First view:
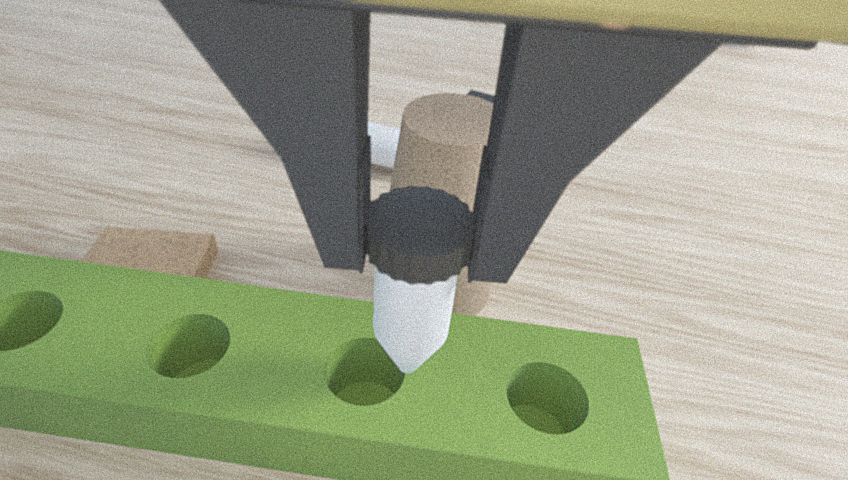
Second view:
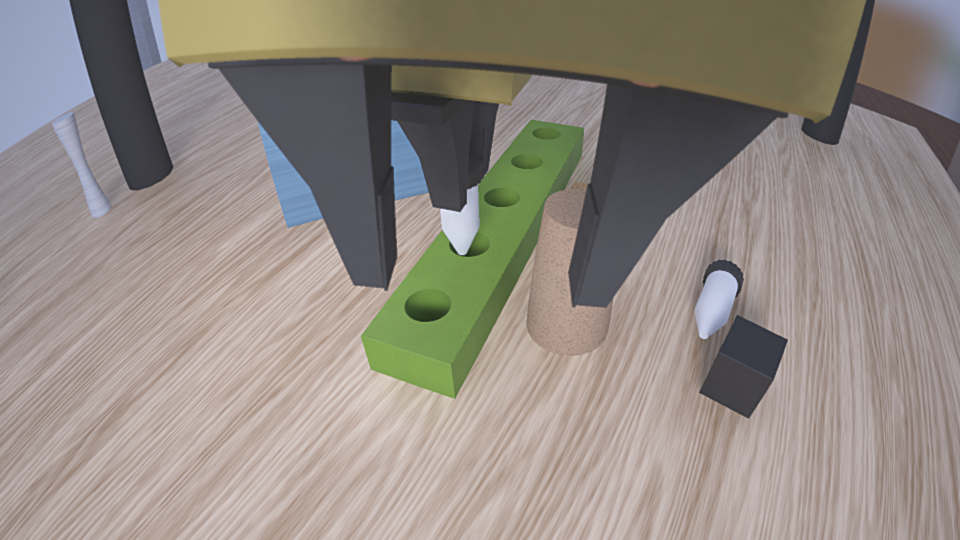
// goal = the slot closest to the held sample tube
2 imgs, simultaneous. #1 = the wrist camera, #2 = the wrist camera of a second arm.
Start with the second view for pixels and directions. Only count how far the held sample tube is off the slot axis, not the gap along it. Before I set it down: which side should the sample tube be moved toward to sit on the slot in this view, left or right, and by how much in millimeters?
Right, 3.5 millimeters

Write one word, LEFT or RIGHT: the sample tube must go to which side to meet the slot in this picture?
RIGHT

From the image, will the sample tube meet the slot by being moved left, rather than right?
No

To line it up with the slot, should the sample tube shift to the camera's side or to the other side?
the other side

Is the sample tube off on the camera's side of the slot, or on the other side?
the camera's side

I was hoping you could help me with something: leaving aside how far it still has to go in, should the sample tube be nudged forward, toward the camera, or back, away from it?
back
